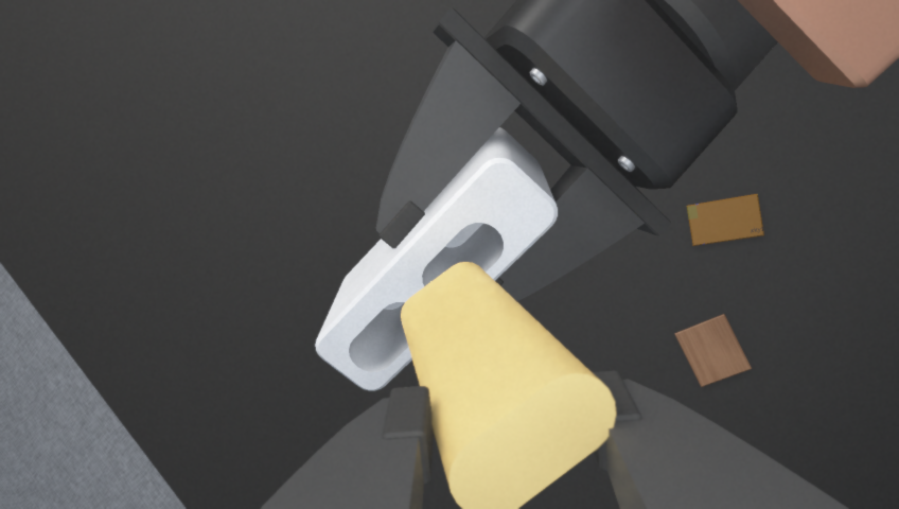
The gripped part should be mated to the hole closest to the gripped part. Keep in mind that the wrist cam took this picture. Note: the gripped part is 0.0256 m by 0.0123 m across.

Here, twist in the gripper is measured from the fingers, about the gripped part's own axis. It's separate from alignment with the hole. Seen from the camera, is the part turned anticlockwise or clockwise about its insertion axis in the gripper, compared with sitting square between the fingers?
Anticlockwise

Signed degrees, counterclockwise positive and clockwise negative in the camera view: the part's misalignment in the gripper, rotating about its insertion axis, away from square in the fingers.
30°

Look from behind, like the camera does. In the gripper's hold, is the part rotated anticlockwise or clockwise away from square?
It's rotated anticlockwise by 30 degrees.

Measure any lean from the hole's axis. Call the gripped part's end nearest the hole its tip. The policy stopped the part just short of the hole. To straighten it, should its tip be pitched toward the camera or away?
Its tip should be pitched toward the camera.

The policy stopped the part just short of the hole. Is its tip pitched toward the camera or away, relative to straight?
Its tip is pitched away from the camera.

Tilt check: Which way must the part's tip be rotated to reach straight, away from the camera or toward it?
The tip must be rotated 13° toward the camera.

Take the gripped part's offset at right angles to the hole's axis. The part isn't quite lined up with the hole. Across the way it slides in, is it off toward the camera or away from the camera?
away

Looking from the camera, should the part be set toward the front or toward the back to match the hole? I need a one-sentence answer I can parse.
It should be set toward the front.

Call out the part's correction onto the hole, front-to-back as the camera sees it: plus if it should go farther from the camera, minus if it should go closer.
-6 mm

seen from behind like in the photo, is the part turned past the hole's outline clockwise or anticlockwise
clockwise

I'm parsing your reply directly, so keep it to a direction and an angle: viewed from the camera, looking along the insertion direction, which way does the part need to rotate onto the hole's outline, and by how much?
counterclockwise 13°

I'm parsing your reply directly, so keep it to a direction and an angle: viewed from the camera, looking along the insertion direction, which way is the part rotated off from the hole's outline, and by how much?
clockwise 13°

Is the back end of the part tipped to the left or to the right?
right

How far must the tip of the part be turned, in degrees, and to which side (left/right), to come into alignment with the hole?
10 degrees, right

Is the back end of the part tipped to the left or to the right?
right

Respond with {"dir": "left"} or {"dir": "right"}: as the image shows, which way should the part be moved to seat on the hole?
{"dir": "right"}
